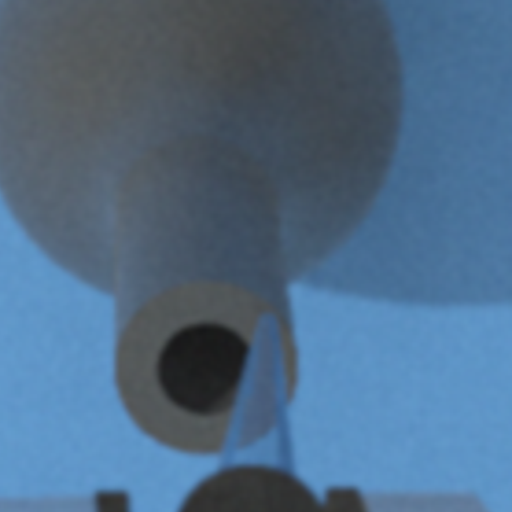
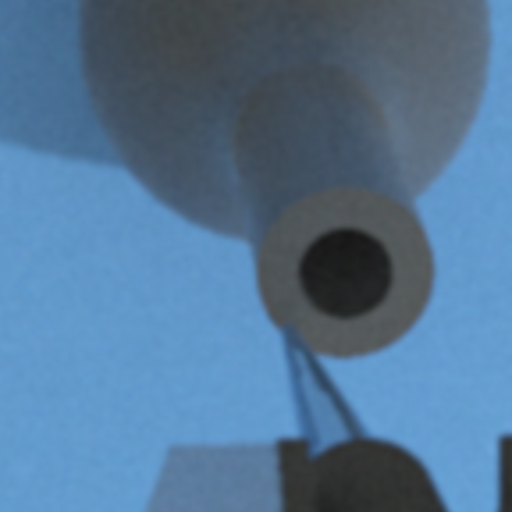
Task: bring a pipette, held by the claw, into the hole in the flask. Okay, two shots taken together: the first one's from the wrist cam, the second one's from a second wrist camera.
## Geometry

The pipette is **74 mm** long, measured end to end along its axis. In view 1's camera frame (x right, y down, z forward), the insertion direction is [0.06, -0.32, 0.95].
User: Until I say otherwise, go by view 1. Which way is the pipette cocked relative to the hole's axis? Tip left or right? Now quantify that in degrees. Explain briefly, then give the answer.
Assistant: Tip at x=267, y=321
30 mm back along its center line: x=255, y=490
If it were straight, that would be at x=286, y=480
The difference has a component of 31.7 px left
At about 17.02 px/mm, that's 31.7 / 17.02 = 1.9 mm
Its back end leans asin(1.9 / 30) = 4° that way, so its tip points right
Final answer: 4° right

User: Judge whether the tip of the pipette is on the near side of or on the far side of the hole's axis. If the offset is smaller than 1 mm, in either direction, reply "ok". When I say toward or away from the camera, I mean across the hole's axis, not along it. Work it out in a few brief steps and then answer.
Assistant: View 1: tip at x=267, y=321, hole at x=206, y=369
View 2: tip at x=288, y=331, hole at x=345, y=273
Let g be the gap along the axis, d the offset away from view 1's camera, and s the offset to the right in view 1
s ≈ 4.4 mm
In view 1 it looks -3.0 mm out along the axis: 0.33 g + 0.94 d - 0.03 s = -3.0
In view 2 it looks 2.9 mm out along the axis: 0.3 g - 0.94 d - 0.14 s = 2.9
Solving: g = 1.0 mm, d = -3.4 mm
Final answer: Near side

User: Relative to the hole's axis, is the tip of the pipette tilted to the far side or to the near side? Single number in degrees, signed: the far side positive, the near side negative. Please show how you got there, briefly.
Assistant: Tip at x=267, y=321
30 mm back along its center line: x=255, y=490
If it were straight, that would be at x=286, y=480
The difference has a component of 7.3 px to the far side
At about 15.83 px/mm, that's 7.3 / 15.83 = 0.5 mm
Its back end leans asin(0.5 / 30) = 1° that way, so its tip points to the near side
Final answer: -1

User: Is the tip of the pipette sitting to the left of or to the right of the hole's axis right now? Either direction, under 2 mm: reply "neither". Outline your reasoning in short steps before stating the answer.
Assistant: Tip at x=267, y=321, hole at x=206, y=369
Gap along the axis ≈ 1.1 mm
Pushed straight in, it lands at x=267, y=315
Its miss has a component of 65.6 px right
Scale that way ≈ 14.89 px/mm
Offset = 65.6 / 14.89 = 4.4 mm
Final answer: Right
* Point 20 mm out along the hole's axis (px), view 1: x=212, y=473
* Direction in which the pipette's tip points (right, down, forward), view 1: [0.12, -0.34, 0.93]
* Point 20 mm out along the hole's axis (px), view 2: x=369, y=364
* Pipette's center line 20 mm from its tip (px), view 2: x=325, y=420
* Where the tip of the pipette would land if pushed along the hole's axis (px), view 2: x=287, y=326
